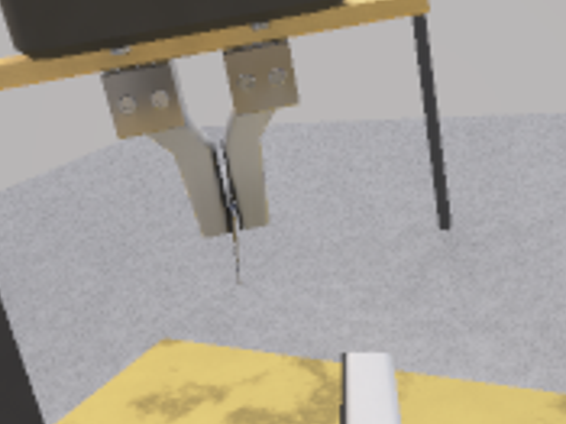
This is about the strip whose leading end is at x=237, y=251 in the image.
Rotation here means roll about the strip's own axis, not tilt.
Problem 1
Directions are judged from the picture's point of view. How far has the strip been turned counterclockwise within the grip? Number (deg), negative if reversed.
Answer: -8
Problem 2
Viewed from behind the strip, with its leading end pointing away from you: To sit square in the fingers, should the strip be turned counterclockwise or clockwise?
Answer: clockwise
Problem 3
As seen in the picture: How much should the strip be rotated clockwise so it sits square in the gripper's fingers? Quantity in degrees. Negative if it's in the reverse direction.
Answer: -8
